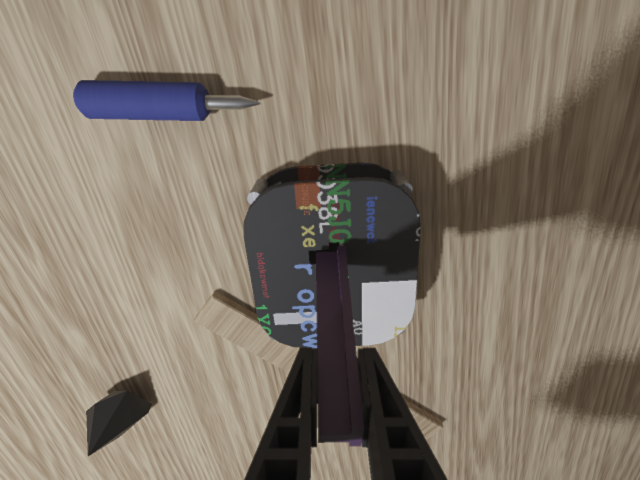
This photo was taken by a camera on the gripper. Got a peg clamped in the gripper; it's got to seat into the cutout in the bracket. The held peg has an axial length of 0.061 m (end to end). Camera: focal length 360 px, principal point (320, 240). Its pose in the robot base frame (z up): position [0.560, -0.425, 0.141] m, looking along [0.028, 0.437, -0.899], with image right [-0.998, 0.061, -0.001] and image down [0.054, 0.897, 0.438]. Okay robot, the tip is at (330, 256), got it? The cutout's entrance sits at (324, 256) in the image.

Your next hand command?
Swing the peg's rear end 16° nearer to the camera, pivoting on its tip. Turn it 4° anticlockwise, as seen from its rear end. Shift the peg 2.2 mm to the left and 1.4 mm further from the camera. Then push it straight in.
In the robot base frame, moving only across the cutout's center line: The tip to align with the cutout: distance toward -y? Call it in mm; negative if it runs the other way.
-1.4
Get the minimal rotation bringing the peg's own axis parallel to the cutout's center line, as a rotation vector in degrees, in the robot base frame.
[16, 0, 0]
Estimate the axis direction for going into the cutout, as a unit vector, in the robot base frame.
[0.00, 0.00, -1.00]
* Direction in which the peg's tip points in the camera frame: [-0.02, -0.67, 0.74]
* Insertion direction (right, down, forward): [0.00, -0.44, 0.90]
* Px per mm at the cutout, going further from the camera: 2.4
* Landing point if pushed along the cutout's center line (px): (330, 253)
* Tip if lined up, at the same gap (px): (324, 260)
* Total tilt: 16°
